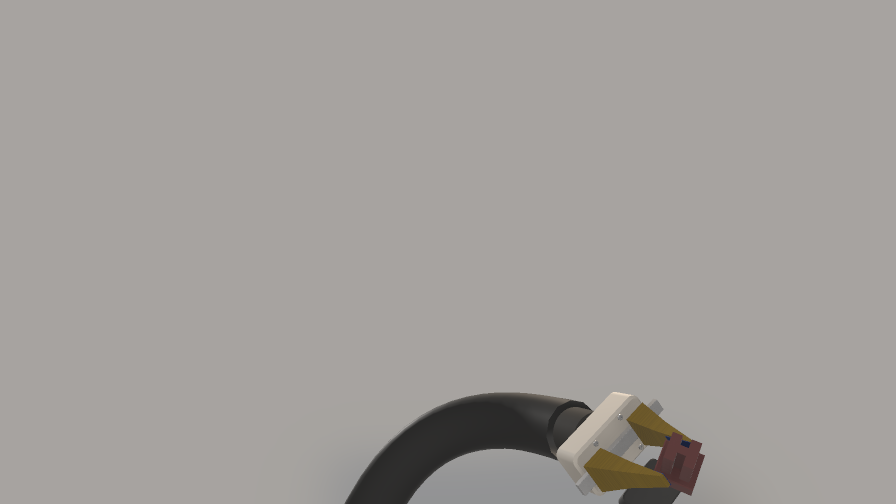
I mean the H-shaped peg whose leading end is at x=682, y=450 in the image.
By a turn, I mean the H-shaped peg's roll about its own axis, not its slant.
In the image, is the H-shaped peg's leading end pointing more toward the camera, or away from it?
toward

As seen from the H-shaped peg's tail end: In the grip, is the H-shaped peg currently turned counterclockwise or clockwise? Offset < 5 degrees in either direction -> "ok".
clockwise
